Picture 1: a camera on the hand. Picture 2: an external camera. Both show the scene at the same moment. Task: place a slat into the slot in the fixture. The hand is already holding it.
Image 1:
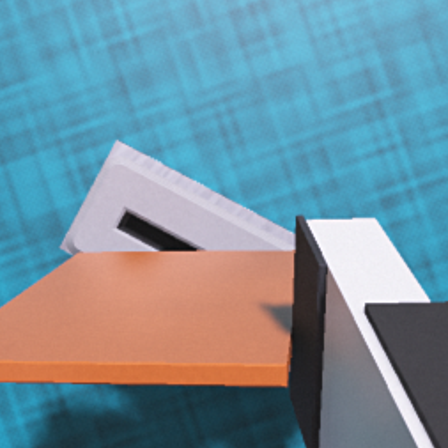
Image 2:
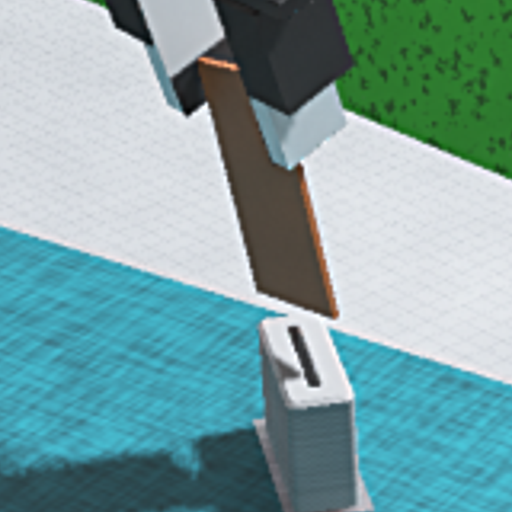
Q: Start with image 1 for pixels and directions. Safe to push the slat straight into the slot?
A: Not yet. Swing the slat's back end 7° right and 6° up in the image, pivoting on its tip. Twist it 29° clockwise, as seen from its back end. Shift the slat 4.5 mm right and 2.6 mm down in the image. Then guide it straight in.
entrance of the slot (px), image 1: (215, 270)
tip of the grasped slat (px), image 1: (188, 257)
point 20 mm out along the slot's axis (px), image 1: (219, 277)
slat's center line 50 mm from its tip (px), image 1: (138, 323)
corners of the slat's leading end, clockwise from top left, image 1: (79, 251), (301, 249), (302, 263), (80, 265)
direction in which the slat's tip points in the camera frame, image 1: [0.21, -0.14, 0.97]
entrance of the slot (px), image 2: (303, 354)
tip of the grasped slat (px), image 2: (297, 304)
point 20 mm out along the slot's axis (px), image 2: (298, 292)
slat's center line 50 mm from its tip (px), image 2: (257, 144)
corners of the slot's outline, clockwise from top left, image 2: (285, 325), (297, 324), (321, 385), (309, 386)
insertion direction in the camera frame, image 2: [0.10, 0.89, 0.44]
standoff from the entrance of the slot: 13.3 mm
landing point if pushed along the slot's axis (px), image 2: (300, 345)
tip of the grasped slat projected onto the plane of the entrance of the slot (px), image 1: (188, 254)
